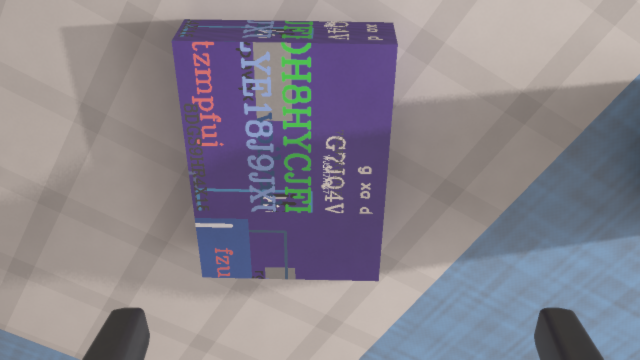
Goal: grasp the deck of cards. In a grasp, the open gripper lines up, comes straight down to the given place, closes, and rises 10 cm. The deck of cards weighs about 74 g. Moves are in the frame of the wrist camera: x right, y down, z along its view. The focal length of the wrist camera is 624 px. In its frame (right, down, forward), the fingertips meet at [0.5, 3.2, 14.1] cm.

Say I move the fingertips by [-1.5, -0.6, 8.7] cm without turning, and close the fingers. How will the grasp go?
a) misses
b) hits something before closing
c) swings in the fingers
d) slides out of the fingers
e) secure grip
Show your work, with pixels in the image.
Open fingertips: [172, 252] and [412, 252]
Their height above the table: 0.5 cm
Way in: clear.
The fingers overlap it by 1.3 cm from their tips.
Width at the pads: 6.1 cm
Once gripped, the pads press on it head-on.
Weight: about 74 g
Center of mass: [289, 160], 4.2 cm horizontally from the middle of where it's gripped
The pads can hold that.
Answer: e

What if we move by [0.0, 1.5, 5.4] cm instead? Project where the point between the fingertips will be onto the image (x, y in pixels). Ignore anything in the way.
[334, 330]

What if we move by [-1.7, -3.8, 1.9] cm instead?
[269, 157]

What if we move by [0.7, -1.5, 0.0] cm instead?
[372, 258]

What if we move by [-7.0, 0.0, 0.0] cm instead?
[29, 323]
